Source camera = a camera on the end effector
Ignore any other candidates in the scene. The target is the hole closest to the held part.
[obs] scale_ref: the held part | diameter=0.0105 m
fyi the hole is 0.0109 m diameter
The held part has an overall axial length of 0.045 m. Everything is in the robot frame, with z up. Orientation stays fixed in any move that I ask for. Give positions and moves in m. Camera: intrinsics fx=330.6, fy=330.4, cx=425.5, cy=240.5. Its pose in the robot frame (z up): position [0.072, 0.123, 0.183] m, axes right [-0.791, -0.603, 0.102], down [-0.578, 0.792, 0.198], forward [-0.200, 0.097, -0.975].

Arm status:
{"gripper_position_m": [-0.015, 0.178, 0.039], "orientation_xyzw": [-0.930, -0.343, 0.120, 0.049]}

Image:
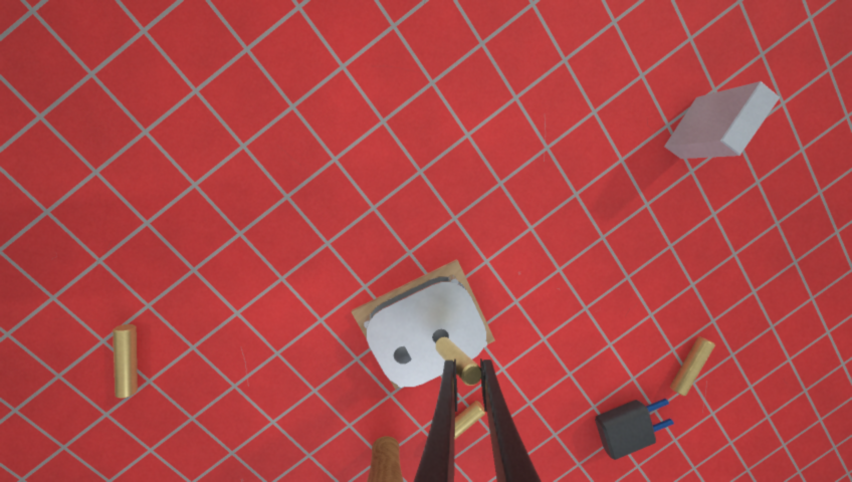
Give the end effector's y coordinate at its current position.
0.178
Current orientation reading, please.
[-0.930, -0.343, 0.120, 0.049]
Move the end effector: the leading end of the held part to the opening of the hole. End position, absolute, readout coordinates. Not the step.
[-0.015, 0.178, 0.028]
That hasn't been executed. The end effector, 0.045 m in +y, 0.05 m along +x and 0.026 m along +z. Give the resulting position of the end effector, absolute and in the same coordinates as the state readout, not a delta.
[0.035, 0.223, 0.065]
